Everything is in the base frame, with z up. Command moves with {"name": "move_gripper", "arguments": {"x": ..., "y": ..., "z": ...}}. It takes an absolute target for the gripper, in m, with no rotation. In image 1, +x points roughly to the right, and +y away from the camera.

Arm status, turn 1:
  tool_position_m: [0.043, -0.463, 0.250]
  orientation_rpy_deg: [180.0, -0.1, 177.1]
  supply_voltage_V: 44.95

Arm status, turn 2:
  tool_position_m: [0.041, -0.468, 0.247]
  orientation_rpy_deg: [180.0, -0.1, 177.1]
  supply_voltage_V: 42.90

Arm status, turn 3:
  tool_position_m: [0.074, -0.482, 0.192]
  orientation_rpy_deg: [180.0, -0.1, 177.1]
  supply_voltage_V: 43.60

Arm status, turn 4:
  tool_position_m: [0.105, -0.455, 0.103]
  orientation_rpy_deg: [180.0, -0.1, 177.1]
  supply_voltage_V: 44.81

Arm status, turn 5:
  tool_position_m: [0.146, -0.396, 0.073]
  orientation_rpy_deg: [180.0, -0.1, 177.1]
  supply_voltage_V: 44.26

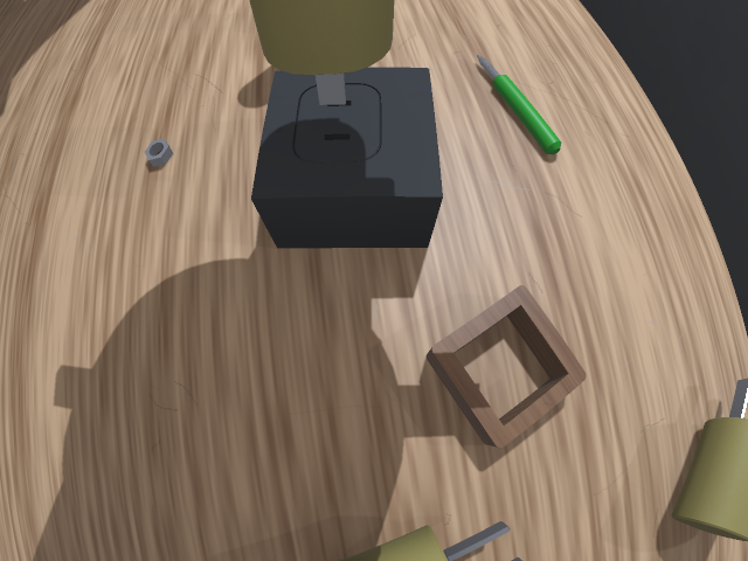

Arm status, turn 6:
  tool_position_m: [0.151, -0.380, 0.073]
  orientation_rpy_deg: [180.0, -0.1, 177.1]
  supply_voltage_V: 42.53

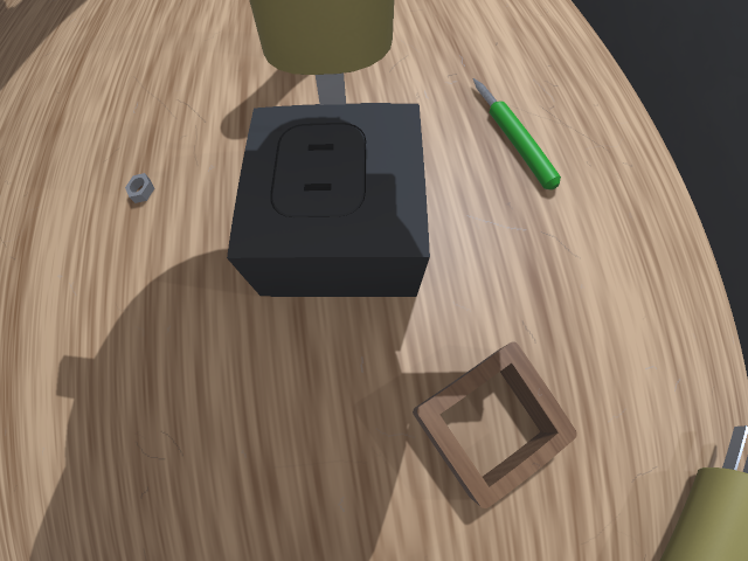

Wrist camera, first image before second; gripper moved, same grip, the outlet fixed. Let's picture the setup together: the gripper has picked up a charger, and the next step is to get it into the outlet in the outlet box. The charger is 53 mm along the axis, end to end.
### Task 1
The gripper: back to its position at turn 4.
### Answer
{"name": "move_gripper", "arguments": {"x": 0.105, "y": -0.455, "z": 0.103}}
